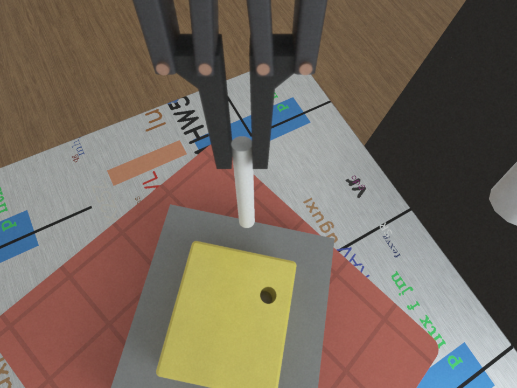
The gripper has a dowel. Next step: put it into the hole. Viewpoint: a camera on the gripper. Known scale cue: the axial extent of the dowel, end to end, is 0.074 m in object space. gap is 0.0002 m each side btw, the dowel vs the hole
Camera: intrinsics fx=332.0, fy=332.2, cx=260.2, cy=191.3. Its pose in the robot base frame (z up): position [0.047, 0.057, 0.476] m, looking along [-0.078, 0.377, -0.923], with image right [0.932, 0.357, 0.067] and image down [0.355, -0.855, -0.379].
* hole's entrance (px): [268, 295]
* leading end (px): [246, 221]
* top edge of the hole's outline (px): [268, 286]
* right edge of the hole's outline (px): [276, 295]
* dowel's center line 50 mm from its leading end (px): [243, 174]
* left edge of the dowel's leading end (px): [239, 221]
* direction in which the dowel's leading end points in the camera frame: [0.00, 0.59, 0.81]
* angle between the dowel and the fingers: 0.0°

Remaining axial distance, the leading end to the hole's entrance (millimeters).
Can't tell exactly from nearly end-on: roughly 0 to 20 mm. A side view would settle it.
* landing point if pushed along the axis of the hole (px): [246, 226]

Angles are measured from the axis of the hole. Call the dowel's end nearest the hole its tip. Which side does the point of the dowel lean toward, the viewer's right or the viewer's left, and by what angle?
The viewer's right, 3.7°

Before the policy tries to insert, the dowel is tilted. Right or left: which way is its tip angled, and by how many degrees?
Right, 3.7 degrees

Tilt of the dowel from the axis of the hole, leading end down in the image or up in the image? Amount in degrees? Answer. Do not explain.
down, 13.8°

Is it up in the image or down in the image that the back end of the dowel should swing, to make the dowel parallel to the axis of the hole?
down

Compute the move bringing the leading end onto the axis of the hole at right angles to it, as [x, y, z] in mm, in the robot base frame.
[30.9, -38.2, 0.0]

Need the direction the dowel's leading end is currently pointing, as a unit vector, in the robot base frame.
[0.15, -0.20, -0.97]

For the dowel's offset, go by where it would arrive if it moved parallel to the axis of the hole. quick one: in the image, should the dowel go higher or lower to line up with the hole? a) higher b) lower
b

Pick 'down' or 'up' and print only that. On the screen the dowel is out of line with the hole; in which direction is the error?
up

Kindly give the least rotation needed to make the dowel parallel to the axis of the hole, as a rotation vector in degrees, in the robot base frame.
[12, 8, 0]

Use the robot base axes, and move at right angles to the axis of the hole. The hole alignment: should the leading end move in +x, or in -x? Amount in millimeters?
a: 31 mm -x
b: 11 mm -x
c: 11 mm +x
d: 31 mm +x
d
